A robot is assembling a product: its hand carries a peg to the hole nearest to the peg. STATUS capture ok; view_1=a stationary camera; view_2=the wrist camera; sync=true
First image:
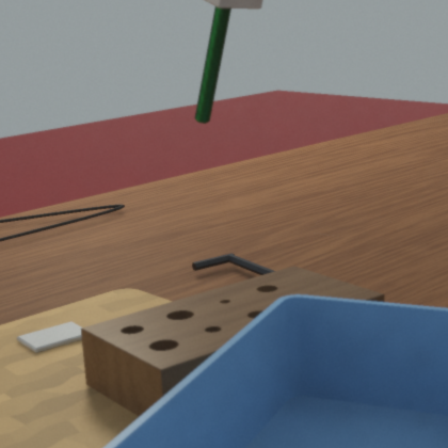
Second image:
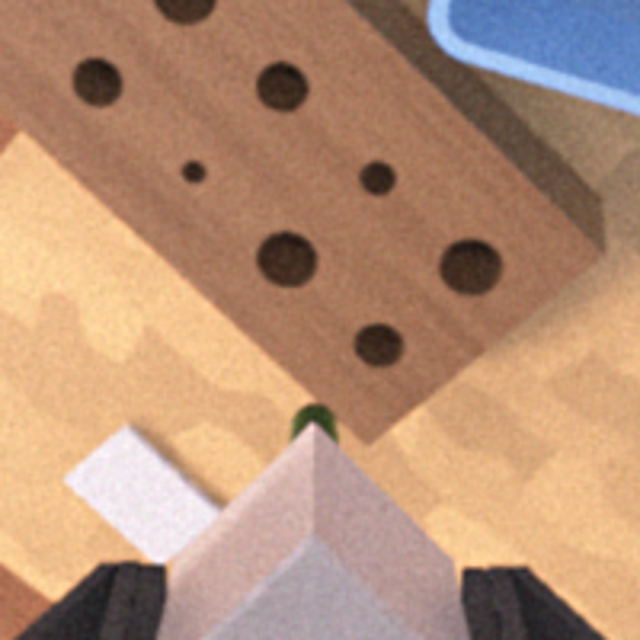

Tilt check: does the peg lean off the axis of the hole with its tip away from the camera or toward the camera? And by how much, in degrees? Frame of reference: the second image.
away, 17°
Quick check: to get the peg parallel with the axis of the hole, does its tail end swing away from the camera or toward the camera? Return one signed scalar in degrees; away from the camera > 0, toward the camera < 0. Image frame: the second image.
17
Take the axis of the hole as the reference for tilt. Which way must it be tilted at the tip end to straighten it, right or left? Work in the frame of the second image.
right
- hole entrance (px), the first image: (213, 329)
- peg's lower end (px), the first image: (201, 121)
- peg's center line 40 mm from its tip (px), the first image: (223, 7)
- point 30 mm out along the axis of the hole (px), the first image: (207, 249)
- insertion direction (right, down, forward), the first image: [0.05, 0.97, 0.24]
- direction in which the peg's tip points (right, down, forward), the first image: [-0.20, 0.90, 0.39]
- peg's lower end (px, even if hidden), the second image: (314, 423)
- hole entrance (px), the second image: (378, 178)
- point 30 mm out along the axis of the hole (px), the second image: (357, 259)
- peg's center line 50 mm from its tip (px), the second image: (313, 591)
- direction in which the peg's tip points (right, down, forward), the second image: [0.02, -0.11, 0.99]
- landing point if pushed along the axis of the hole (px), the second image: (378, 174)
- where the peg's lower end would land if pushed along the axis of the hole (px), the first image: (215, 329)
